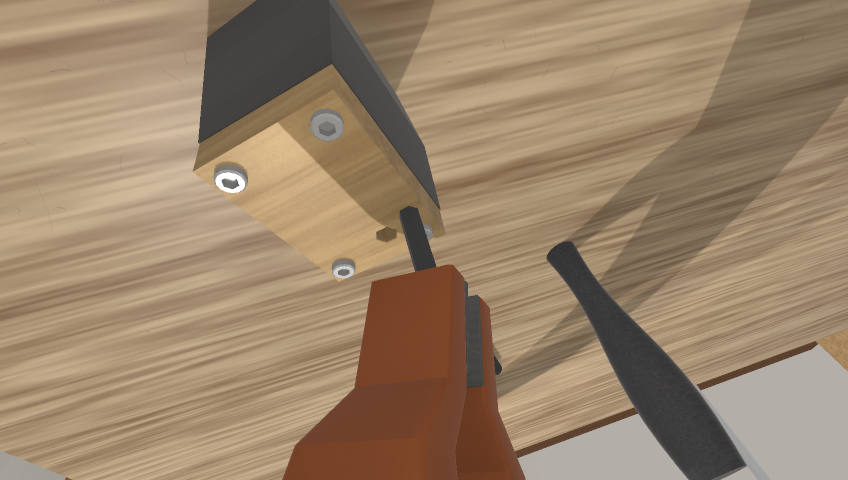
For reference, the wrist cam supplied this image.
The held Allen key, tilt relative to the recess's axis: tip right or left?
Left
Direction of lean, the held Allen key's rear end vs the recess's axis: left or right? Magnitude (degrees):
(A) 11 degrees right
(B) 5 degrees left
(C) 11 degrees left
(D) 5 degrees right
D
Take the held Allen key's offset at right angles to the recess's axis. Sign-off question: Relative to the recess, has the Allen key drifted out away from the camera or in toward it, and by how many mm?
In toward the camera, 9 mm
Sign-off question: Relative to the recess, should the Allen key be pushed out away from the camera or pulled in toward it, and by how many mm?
Out away from the camera, 9 mm
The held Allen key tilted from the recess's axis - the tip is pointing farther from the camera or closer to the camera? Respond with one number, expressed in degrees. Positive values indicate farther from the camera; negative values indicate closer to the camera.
-5
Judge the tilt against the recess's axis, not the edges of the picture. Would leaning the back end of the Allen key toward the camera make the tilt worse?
No
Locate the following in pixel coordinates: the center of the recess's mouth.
[386, 235]
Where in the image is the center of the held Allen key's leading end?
[408, 211]
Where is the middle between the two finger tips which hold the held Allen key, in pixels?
[433, 296]
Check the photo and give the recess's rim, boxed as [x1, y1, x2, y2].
[376, 227, 396, 242]
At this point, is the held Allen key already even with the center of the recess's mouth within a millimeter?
Yes
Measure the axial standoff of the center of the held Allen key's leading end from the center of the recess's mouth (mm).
0
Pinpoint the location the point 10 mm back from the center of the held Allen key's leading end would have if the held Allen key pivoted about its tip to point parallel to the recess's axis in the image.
[413, 240]
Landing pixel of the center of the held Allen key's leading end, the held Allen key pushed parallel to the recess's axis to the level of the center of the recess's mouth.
[407, 210]
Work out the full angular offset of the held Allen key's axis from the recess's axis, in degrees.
7
